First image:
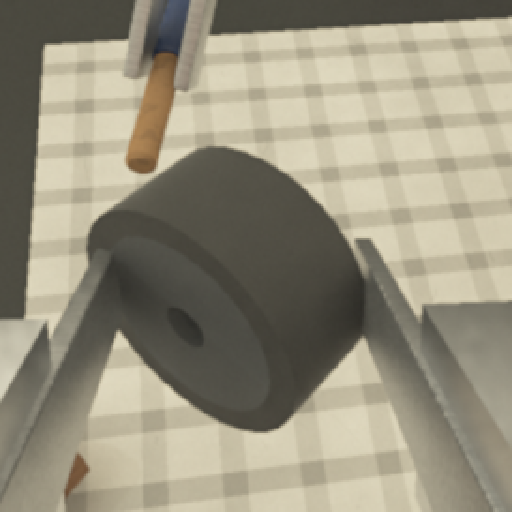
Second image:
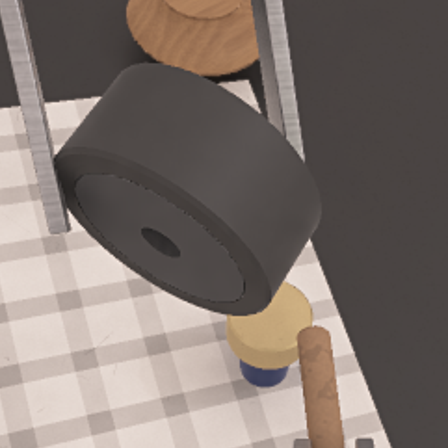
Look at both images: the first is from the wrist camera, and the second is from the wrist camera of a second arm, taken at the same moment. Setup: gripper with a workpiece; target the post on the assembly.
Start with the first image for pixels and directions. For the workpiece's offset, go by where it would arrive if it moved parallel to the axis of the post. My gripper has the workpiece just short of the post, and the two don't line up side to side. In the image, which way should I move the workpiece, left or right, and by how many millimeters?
Left, 25.6 mm
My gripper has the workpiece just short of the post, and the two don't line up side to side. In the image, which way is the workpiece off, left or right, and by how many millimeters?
Right, 25.6 mm
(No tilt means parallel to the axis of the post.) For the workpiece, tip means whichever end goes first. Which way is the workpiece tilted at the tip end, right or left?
Right
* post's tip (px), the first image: (139, 166)
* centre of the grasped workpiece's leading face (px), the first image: (266, 255)
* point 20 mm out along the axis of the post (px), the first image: (118, 245)
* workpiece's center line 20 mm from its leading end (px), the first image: (188, 324)
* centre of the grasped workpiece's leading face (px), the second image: (160, 243)
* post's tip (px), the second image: (312, 331)
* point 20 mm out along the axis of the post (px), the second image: (301, 236)
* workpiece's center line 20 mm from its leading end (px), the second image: (215, 163)
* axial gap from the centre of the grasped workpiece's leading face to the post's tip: 19.4 mm
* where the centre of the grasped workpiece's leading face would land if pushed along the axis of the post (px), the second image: (166, 338)
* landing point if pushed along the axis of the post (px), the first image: (275, 177)
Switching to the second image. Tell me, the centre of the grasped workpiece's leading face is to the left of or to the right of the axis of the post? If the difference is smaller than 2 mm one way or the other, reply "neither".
left
